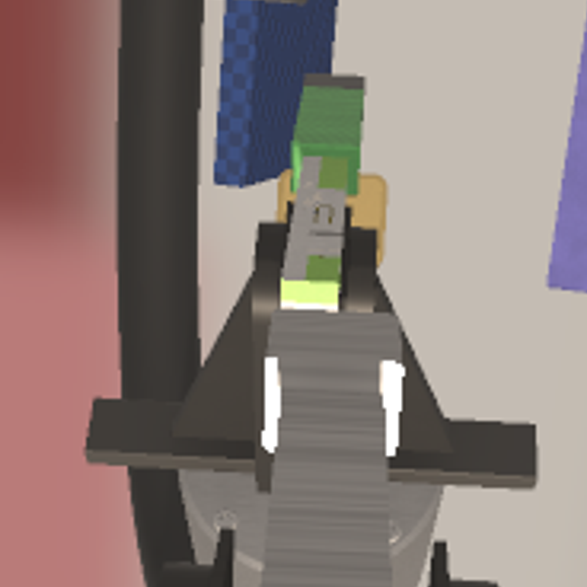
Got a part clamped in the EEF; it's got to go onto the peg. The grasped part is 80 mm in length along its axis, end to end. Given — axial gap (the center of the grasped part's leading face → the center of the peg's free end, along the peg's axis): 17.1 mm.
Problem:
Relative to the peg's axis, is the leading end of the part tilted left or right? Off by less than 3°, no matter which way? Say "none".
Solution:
none
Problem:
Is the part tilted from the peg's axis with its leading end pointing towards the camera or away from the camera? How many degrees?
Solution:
towards, 1°
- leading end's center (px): (333, 355)
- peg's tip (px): (309, 298)
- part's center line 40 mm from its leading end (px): (327, 543)
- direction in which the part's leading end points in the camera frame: [0.01, -0.54, 0.84]
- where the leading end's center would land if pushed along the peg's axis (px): (337, 300)
